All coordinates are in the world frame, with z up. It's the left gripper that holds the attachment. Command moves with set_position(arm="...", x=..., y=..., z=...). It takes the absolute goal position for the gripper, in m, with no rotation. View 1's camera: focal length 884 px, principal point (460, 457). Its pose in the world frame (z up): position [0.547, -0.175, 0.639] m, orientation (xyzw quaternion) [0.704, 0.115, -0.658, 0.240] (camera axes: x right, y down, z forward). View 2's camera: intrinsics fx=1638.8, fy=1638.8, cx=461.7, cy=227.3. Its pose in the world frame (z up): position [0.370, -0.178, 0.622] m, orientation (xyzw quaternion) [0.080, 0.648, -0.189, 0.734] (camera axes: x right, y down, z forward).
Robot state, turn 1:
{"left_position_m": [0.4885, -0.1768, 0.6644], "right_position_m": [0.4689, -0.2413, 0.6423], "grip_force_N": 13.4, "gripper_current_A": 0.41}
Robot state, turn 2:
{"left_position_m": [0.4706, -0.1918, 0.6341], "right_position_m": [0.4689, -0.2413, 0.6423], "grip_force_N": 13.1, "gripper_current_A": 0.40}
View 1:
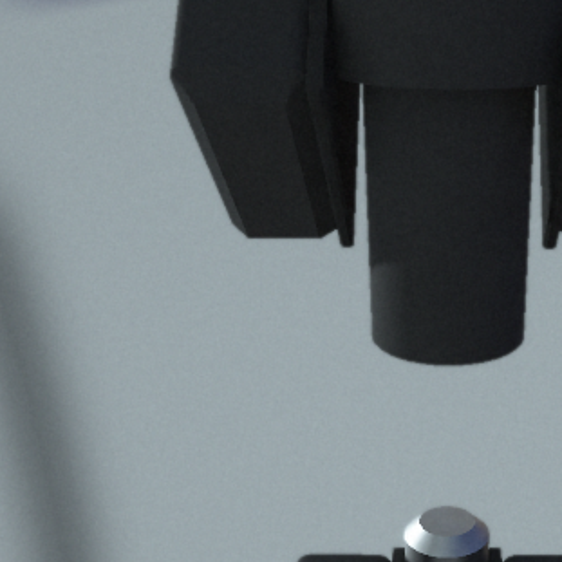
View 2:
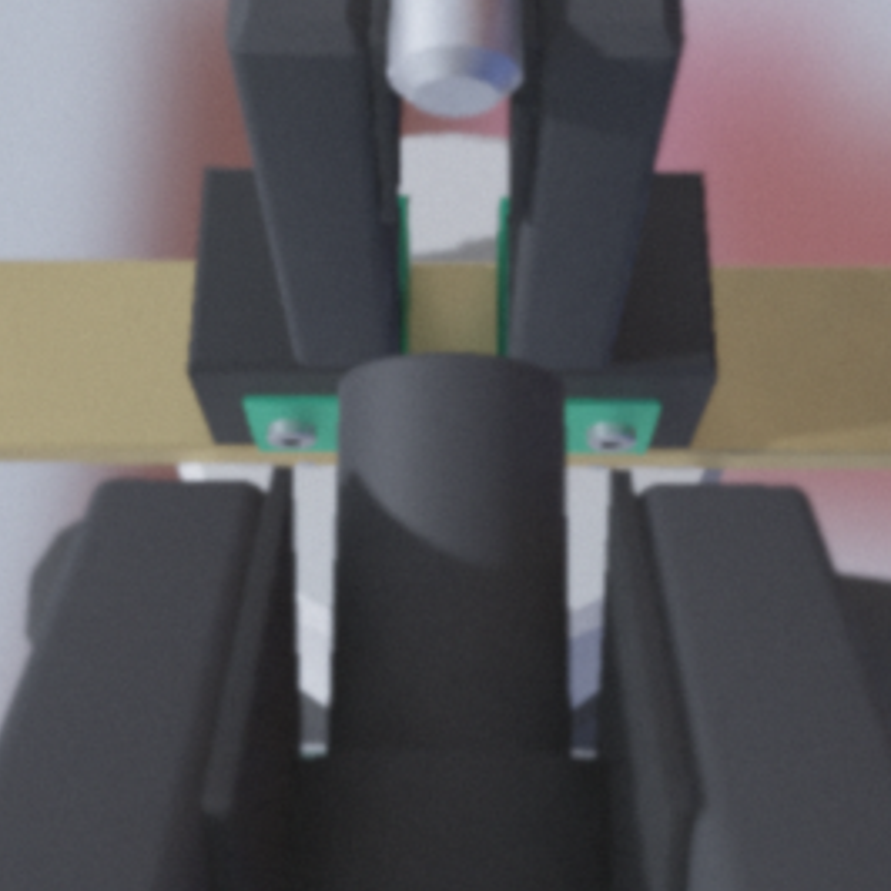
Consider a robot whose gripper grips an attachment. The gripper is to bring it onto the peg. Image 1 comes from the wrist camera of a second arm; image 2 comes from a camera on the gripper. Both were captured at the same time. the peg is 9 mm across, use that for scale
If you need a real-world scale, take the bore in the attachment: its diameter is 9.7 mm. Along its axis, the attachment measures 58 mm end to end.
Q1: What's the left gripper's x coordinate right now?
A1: 0.4706 m

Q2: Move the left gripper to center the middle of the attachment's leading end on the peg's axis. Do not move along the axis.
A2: set_position(arm="left", x=0.4707, y=-0.1918, z=0.6341)

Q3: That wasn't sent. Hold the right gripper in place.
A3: set_position(arm="right", x=0.4689, y=-0.2413, z=0.6423)
